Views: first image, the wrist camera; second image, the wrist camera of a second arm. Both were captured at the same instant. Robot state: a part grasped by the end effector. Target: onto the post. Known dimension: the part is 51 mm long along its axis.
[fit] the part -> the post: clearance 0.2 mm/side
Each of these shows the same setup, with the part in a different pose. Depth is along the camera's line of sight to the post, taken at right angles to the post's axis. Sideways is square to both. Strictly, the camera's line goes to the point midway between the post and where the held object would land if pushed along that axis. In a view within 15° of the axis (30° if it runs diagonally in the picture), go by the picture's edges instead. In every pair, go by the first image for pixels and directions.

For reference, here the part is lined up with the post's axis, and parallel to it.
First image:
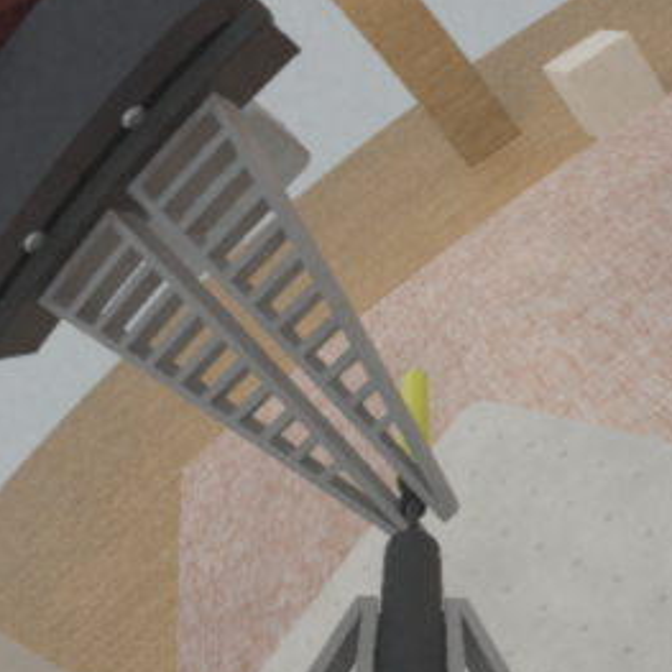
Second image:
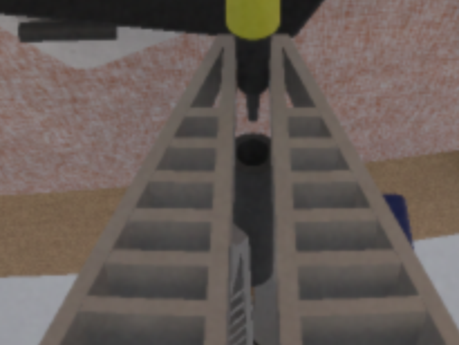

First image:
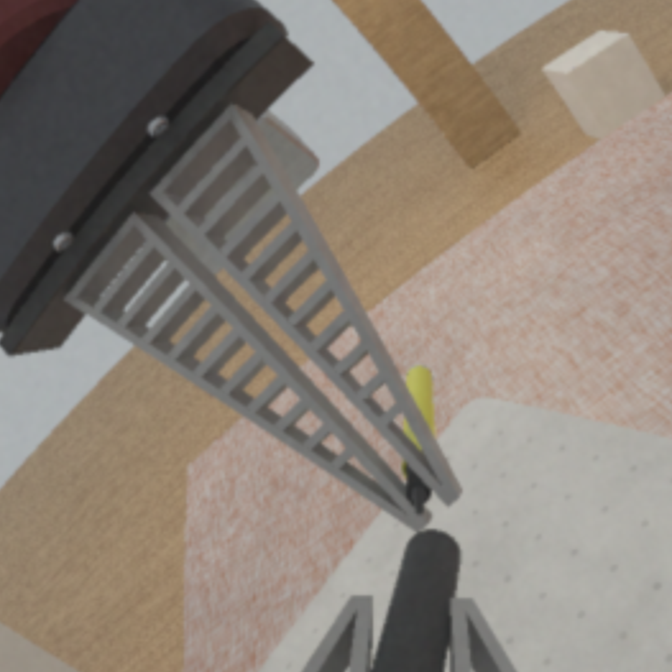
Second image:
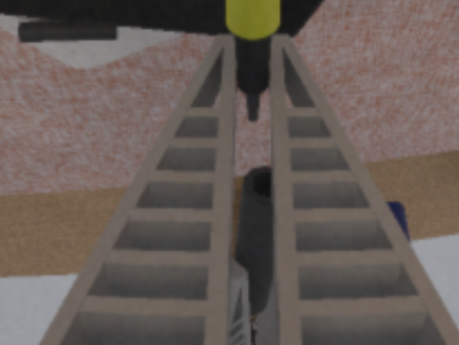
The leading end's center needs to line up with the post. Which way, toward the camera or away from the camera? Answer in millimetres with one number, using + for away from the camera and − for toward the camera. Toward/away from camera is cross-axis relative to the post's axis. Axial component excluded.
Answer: 1.6
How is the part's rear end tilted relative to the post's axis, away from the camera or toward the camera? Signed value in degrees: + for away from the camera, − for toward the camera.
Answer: 0

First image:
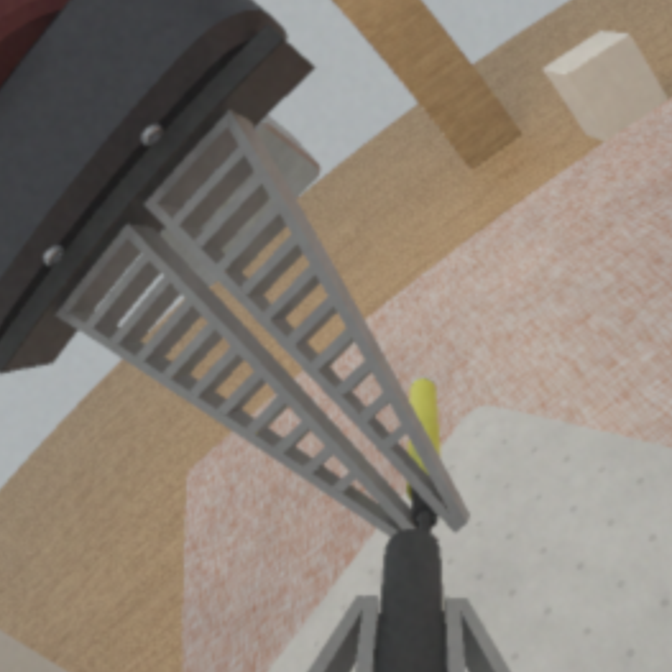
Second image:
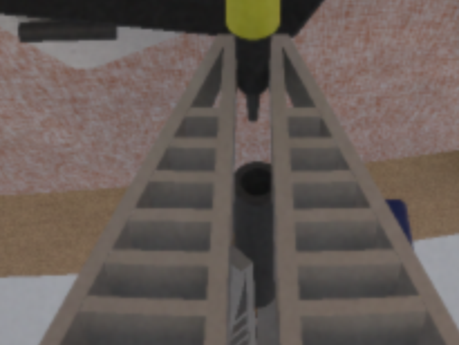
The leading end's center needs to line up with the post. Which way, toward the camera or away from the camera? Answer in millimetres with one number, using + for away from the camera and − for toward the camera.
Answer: 4.0
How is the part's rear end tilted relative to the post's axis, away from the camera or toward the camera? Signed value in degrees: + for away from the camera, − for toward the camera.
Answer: 0

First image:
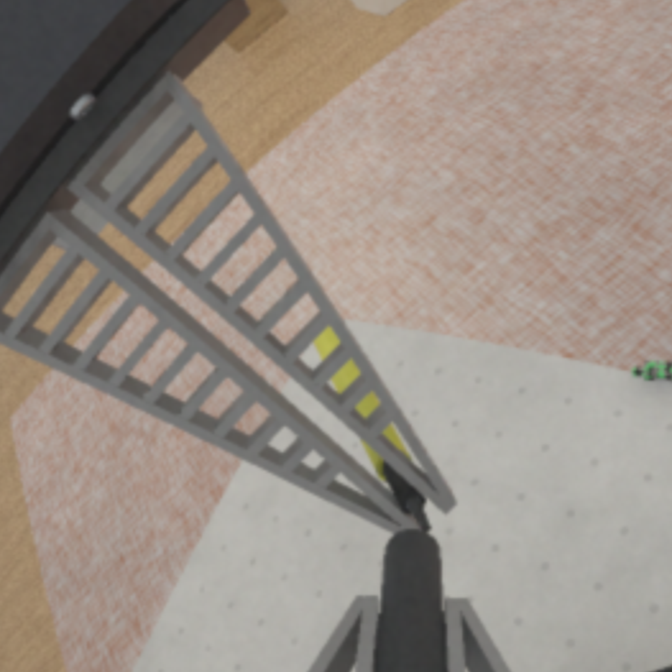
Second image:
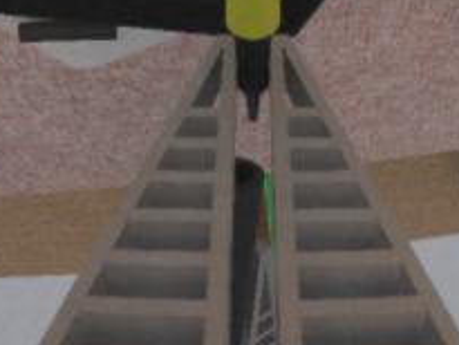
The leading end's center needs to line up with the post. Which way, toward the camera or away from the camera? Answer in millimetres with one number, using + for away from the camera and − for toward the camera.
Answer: 4.1
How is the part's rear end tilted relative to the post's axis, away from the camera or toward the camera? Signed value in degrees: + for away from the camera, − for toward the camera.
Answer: -15

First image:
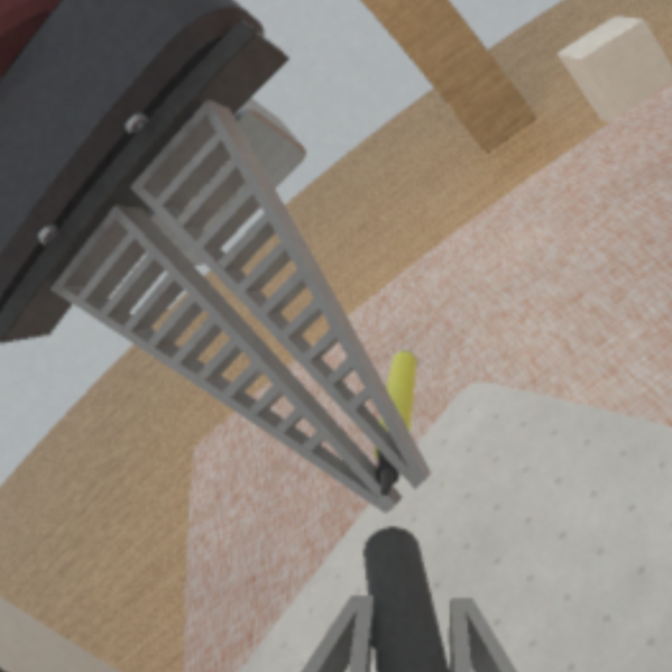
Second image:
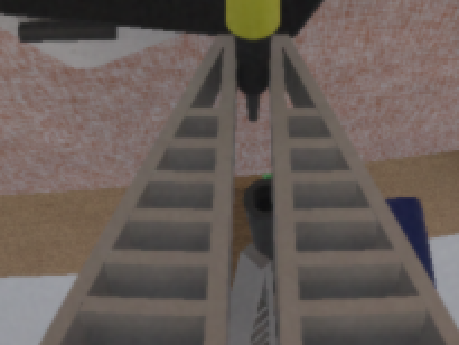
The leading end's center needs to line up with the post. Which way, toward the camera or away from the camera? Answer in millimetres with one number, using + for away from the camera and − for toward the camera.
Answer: 1.7
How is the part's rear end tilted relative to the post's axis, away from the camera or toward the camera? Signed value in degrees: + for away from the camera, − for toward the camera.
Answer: -1
